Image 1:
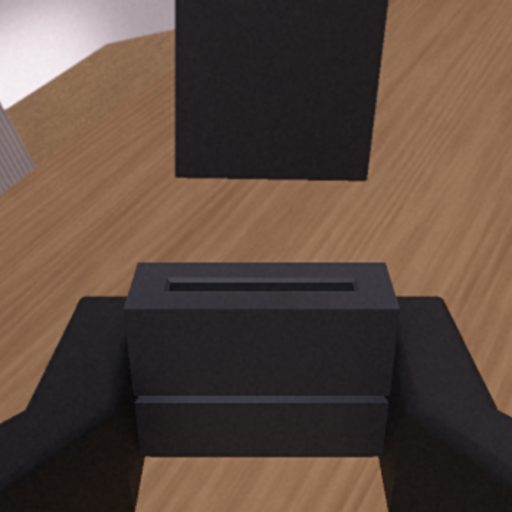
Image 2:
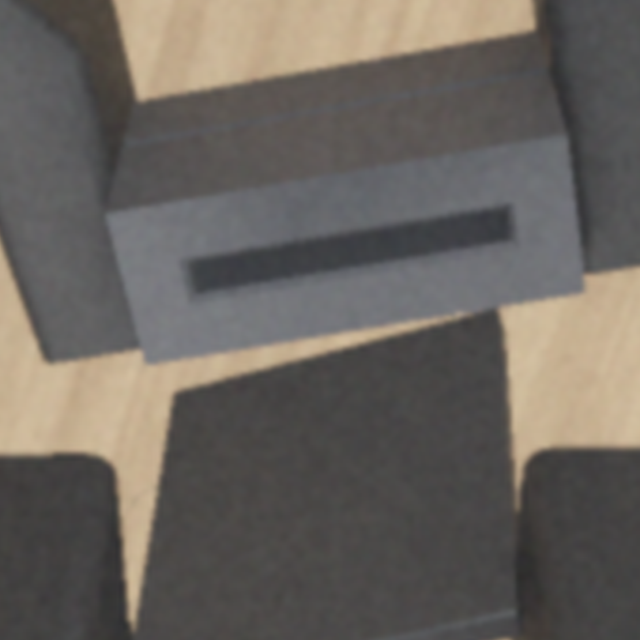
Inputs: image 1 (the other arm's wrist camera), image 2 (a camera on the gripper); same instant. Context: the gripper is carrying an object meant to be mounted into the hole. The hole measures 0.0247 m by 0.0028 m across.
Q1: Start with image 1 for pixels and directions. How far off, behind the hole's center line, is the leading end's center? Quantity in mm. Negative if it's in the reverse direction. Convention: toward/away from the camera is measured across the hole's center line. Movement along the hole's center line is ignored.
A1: 1.6
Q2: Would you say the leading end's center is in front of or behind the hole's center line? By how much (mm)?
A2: 1.6 mm behind
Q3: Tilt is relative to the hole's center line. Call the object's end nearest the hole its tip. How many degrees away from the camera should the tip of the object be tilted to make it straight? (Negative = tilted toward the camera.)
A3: 6°
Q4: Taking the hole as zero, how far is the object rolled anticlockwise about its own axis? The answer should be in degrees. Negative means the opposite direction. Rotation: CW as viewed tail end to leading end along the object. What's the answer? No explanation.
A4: 8
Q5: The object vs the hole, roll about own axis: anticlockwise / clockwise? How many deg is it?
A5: 8° anticlockwise
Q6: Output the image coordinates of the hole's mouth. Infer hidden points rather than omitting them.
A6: [261, 284]
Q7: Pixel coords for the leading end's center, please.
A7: [271, 177]
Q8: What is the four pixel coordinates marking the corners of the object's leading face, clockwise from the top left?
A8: [174, 174], [362, 177], [366, 181], [175, 178]
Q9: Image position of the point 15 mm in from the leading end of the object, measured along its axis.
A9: [279, 49]
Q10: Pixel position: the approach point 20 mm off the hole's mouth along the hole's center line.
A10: [261, 136]
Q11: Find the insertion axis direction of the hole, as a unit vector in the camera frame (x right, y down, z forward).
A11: [0.00, 0.83, 0.55]
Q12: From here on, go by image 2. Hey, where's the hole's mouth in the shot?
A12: [348, 254]
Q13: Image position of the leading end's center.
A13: [337, 360]
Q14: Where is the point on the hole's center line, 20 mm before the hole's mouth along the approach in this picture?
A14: [351, 375]
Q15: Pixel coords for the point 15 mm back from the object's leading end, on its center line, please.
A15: [330, 490]
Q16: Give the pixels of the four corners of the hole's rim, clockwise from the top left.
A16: [186, 264], [507, 210], [511, 243], [194, 297]
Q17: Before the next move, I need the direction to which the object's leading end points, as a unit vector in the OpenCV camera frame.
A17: [0.02, -0.64, 0.77]
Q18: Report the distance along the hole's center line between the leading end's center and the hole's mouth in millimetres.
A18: 14.2 mm
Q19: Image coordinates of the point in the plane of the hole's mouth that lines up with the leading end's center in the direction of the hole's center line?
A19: [336, 276]
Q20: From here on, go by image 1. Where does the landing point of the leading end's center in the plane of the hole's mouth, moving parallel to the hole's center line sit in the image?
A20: [270, 278]
